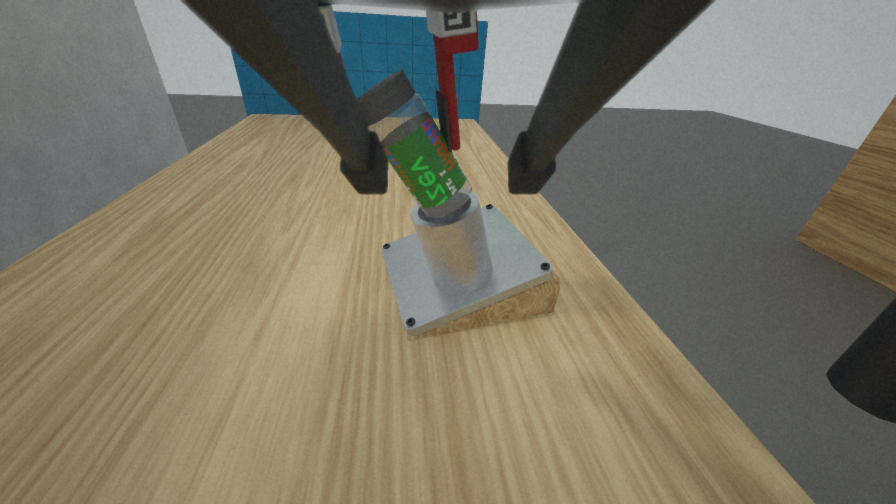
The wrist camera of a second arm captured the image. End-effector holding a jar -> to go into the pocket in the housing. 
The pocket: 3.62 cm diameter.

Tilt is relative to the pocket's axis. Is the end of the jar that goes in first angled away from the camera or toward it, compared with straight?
toward

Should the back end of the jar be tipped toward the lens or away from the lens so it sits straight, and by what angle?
Toward the lens, 3°

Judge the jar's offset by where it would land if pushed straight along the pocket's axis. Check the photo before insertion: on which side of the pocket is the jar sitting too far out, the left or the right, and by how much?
The right, 4.1 mm

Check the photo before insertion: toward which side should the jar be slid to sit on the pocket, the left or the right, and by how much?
The left, 4.1 mm

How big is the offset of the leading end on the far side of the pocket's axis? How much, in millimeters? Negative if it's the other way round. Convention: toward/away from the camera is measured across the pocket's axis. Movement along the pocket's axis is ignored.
-5.9

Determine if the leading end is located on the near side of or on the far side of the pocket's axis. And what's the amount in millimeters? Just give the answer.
5.9 mm to the near side

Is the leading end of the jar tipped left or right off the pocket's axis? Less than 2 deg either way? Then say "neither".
right

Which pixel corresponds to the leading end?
(449, 202)

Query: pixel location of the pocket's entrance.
(444, 206)

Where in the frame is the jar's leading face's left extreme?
(429, 213)

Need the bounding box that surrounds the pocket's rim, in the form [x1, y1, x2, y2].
[417, 192, 471, 222]

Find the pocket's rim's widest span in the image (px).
55

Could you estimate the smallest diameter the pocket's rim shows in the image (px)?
27

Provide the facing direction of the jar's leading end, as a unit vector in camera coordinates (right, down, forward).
[0.49, 0.69, 0.53]

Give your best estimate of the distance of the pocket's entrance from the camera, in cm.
22.8 cm

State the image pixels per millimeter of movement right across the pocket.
1.5

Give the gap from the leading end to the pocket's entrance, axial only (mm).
5.3

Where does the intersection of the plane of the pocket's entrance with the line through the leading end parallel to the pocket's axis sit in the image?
(451, 209)

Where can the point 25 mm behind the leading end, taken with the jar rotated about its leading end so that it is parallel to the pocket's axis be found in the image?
(439, 165)
